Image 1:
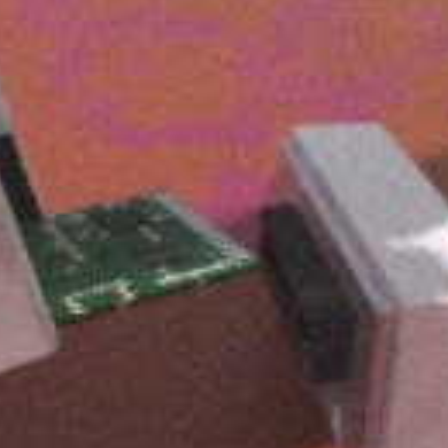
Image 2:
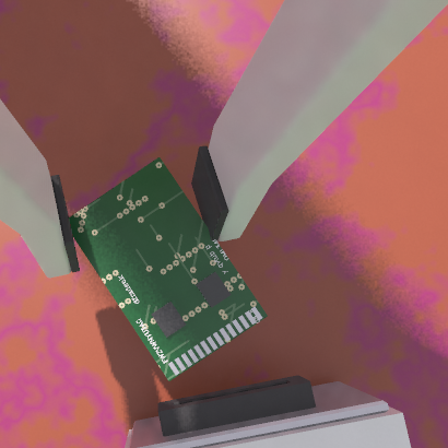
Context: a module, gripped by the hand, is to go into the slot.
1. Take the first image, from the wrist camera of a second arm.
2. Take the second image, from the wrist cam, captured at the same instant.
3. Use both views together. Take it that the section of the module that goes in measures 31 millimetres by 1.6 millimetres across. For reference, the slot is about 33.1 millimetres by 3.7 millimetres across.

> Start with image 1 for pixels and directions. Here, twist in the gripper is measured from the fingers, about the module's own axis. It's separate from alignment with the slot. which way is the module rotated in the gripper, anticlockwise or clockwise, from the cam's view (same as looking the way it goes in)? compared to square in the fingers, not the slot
clockwise

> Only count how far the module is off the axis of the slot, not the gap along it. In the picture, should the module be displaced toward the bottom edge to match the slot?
Yes

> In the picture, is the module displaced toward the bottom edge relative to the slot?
No

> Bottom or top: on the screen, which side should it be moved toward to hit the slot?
bottom

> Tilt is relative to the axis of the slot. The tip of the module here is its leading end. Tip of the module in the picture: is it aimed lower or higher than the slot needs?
higher

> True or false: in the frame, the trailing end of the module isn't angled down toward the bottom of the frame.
False

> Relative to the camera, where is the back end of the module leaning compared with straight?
Toward the camera

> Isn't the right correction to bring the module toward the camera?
No

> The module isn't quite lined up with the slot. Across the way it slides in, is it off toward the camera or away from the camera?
toward

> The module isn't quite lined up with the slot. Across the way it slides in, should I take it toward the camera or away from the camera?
away
